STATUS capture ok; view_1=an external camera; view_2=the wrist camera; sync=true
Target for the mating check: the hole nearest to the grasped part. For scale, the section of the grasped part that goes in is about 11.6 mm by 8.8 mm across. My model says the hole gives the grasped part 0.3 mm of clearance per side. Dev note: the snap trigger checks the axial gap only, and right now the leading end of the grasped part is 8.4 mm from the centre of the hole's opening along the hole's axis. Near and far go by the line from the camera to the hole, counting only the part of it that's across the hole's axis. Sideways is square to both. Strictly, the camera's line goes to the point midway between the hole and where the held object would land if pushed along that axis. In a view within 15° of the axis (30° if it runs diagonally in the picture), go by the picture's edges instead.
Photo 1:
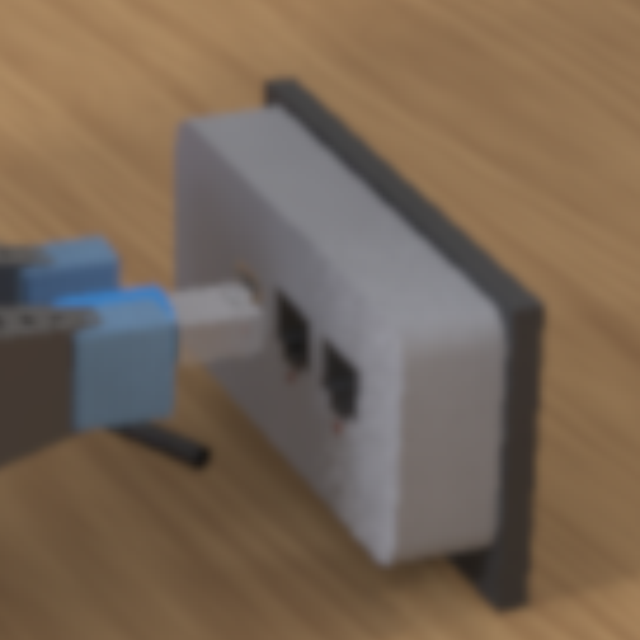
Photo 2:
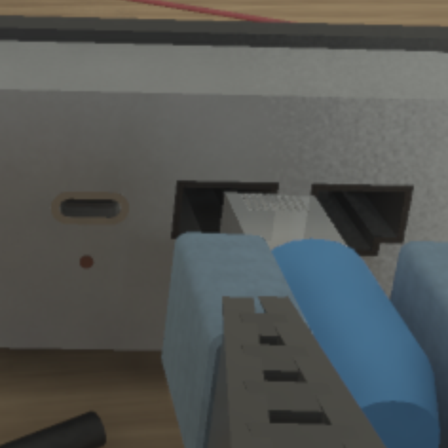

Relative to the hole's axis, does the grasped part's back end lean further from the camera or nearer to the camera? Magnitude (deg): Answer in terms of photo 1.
0 degrees
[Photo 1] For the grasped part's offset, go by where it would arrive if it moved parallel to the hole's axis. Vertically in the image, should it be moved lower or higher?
Lower
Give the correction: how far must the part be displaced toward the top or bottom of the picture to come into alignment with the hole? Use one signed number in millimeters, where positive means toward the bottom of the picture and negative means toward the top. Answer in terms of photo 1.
+3.0 mm
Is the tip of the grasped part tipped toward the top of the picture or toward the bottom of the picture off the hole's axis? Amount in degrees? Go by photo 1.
0 degrees
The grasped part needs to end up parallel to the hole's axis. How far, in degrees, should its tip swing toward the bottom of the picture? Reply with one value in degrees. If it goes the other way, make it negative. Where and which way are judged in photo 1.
0
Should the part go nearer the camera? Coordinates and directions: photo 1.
No
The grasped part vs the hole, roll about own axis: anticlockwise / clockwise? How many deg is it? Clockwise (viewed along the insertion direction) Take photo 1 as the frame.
1 degree clockwise
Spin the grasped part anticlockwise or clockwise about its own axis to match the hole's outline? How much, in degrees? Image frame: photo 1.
1 degree anticlockwise
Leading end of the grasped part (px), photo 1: [251, 317]
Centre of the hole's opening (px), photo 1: [293, 329]
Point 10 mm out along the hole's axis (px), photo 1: [235, 338]
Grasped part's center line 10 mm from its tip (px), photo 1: [193, 325]
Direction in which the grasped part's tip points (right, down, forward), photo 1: [0.94, -0.14, 0.31]
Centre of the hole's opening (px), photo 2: [224, 211]
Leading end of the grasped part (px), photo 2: [266, 215]
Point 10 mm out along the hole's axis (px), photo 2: [244, 254]
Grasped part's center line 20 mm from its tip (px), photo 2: [320, 319]
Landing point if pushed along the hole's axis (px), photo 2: [247, 181]
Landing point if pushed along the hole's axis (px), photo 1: [300, 309]
